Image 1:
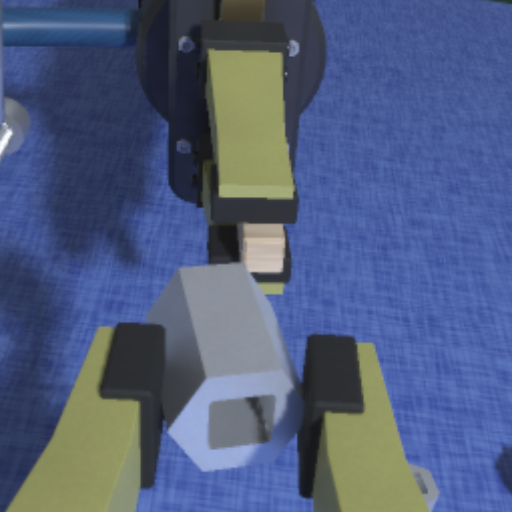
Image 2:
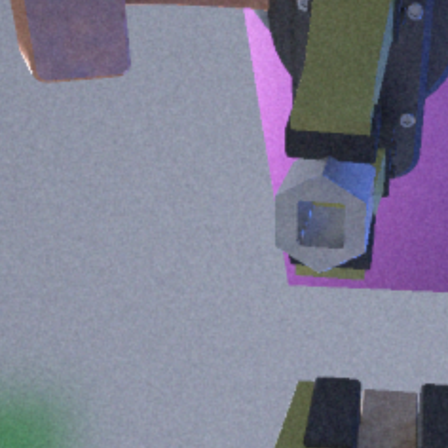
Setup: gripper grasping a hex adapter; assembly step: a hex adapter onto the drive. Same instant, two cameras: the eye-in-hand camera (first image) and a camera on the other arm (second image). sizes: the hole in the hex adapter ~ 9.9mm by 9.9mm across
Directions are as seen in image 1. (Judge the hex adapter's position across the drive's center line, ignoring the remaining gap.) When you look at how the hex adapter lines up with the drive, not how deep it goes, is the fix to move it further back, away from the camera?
Yes
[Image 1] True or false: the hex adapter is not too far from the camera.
True
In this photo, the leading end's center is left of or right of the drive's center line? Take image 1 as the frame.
left
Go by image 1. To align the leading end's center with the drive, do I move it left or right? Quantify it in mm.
11 mm right
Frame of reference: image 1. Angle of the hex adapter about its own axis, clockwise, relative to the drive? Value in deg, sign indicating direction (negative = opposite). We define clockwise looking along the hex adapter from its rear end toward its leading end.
-0.3
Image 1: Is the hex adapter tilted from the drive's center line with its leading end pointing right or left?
left
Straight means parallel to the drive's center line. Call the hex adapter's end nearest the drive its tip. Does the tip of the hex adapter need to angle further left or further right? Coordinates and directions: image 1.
Further right
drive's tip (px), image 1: (263, 257)
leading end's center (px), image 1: (209, 308)
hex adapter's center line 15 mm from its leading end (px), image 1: (225, 367)
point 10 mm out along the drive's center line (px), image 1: (266, 284)
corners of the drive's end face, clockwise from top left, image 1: (246, 242), (282, 243), (279, 272), (244, 271)
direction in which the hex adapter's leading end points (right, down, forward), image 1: [-0.21, -0.53, 0.82]
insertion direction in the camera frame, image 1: [-0.06, -0.54, 0.84]
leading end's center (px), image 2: (320, 225)
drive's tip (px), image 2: (389, 408)
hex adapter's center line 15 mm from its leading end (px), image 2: (328, 202)
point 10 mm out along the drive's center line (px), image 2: (391, 372)
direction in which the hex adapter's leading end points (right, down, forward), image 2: [-0.01, 0.44, -0.90]
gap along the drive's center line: 40 mm
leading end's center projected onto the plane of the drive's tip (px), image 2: (292, 339)
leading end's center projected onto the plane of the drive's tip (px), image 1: (205, 192)
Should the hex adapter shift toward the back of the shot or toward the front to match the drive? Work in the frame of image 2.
Toward the back
